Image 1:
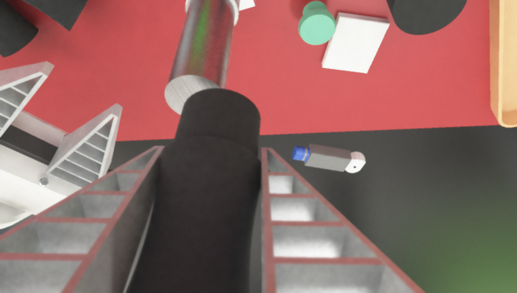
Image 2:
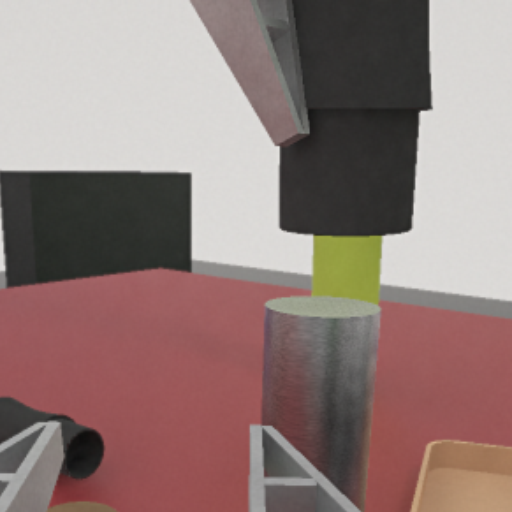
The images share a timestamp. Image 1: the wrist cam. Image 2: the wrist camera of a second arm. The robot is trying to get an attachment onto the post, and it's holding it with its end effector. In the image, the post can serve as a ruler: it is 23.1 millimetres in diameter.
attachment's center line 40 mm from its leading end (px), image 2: (353, 13)
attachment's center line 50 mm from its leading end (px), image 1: (197, 254)
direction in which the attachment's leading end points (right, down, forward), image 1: [0.07, -0.77, 0.64]
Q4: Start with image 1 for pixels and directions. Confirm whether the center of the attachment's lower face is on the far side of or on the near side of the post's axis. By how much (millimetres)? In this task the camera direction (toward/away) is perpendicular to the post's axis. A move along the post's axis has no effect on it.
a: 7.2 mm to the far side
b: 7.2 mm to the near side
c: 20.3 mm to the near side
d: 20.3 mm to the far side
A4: b
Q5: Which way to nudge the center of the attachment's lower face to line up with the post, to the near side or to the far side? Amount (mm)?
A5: far side, 7.2 mm
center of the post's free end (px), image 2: (322, 306)
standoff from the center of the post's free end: 14.2 mm
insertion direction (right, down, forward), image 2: [-0.03, 0.95, 0.32]
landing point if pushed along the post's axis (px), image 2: (340, 296)
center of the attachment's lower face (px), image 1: (221, 117)
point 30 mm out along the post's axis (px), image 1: (182, 160)
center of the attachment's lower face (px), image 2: (344, 228)
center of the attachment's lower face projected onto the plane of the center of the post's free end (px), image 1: (225, 90)
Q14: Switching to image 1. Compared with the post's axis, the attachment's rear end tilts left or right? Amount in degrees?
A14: left, 2°
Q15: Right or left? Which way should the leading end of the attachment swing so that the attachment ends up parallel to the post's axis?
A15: left
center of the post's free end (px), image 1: (194, 98)
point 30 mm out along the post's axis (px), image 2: (331, 146)
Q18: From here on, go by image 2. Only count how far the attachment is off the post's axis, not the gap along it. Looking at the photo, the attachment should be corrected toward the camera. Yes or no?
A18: Yes
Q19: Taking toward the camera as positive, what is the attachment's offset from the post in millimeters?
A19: -12.4 mm
